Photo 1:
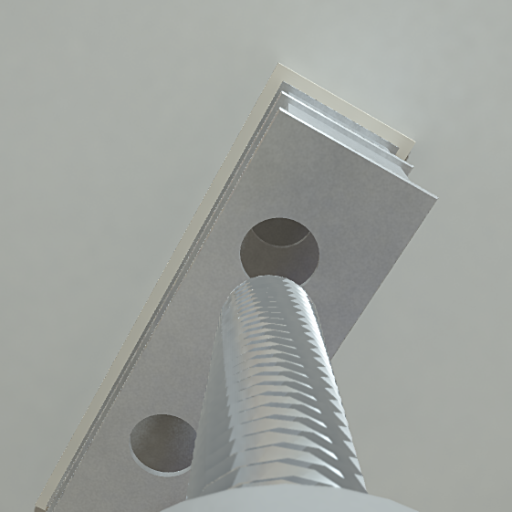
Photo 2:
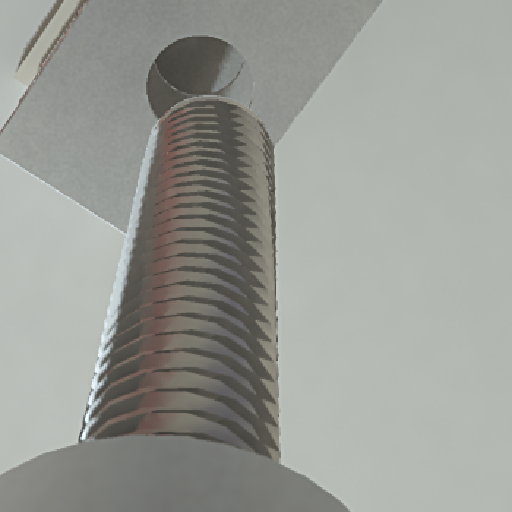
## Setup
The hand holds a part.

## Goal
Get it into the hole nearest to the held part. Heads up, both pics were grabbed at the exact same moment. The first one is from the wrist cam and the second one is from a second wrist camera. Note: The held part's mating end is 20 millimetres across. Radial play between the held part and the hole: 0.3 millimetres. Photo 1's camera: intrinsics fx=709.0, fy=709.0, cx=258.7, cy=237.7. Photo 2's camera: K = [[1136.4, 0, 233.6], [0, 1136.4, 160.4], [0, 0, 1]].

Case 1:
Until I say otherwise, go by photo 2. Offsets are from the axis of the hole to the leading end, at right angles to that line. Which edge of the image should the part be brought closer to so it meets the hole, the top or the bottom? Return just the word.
top
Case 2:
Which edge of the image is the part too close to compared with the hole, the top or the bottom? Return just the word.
bottom
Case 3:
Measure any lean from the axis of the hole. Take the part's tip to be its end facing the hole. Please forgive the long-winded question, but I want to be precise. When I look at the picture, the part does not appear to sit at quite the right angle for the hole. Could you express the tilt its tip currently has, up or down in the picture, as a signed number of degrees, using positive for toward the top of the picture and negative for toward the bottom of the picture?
+7°
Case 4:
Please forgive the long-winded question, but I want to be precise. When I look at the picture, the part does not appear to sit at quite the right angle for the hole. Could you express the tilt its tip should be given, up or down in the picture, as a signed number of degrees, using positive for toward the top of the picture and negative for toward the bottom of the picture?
-7°
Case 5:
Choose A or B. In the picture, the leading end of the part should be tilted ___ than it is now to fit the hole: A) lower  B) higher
A
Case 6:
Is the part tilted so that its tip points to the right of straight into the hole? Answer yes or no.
yes
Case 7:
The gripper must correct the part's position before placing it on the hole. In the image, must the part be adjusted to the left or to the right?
To the left
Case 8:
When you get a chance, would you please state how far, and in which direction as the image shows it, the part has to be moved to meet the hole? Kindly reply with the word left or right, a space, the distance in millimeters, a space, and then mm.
left 1.4 mm
